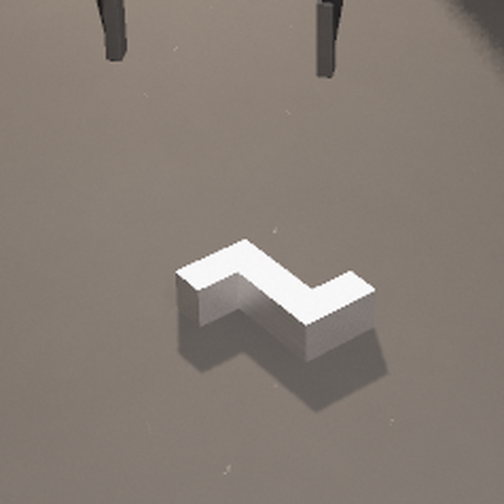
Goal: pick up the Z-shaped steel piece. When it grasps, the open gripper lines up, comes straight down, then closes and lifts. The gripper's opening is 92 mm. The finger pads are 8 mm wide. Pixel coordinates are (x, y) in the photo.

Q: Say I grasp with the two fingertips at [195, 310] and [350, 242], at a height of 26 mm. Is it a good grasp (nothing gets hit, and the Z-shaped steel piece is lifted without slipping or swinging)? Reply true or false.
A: false
